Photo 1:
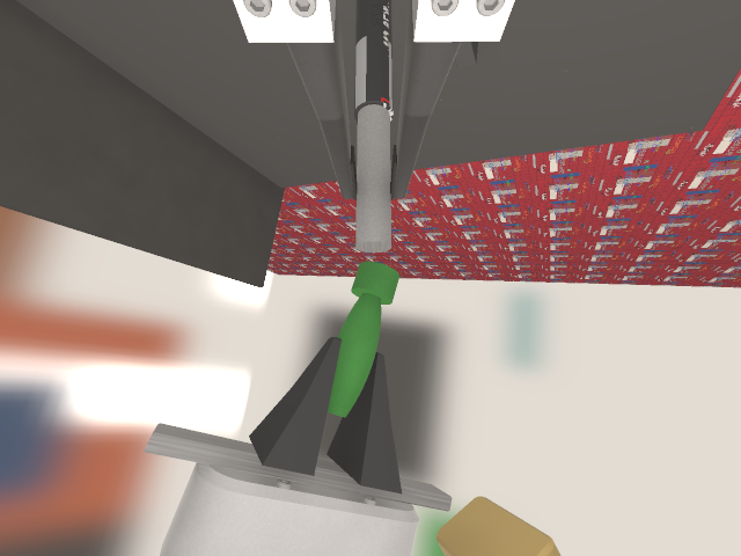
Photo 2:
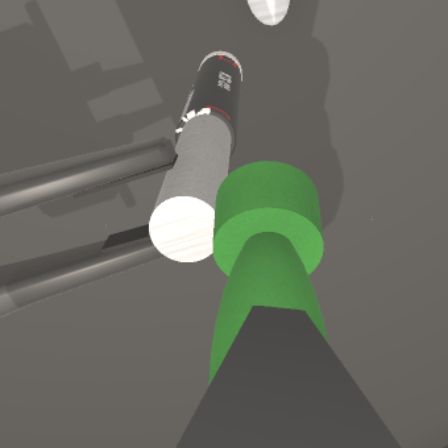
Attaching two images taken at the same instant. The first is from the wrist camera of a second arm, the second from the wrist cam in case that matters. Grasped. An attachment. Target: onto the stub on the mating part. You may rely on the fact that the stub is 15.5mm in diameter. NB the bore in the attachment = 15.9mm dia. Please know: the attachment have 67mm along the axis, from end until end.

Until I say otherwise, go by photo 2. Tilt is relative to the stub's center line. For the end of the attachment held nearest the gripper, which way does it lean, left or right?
right

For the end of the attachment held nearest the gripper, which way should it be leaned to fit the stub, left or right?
left

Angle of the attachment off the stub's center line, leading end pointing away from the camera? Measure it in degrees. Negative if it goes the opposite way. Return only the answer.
-17.2

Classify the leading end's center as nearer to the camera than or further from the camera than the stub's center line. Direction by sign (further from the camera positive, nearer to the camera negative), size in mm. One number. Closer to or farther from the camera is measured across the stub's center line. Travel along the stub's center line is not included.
-10.4

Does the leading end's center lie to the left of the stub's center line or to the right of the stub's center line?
right

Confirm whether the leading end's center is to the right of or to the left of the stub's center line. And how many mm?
right, 16.1 mm
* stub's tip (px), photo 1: [373, 247]
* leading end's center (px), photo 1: [379, 270]
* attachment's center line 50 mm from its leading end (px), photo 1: [348, 373]
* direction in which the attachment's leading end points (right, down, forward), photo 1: [0.28, -0.91, 0.32]
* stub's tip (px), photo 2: [185, 230]
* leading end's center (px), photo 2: [267, 202]
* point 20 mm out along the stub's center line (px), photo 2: [175, 275]
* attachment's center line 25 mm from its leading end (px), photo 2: [268, 296]
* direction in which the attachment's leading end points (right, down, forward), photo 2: [0.00, -0.72, 0.70]
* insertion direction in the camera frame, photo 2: [-0.01, -0.48, 0.88]
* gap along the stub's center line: 5.4 mm
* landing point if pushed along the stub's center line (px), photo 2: [266, 192]
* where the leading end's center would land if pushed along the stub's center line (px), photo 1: [379, 259]

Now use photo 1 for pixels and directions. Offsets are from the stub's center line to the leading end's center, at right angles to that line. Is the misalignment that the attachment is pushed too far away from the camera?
Yes

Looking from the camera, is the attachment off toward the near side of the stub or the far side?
Far side
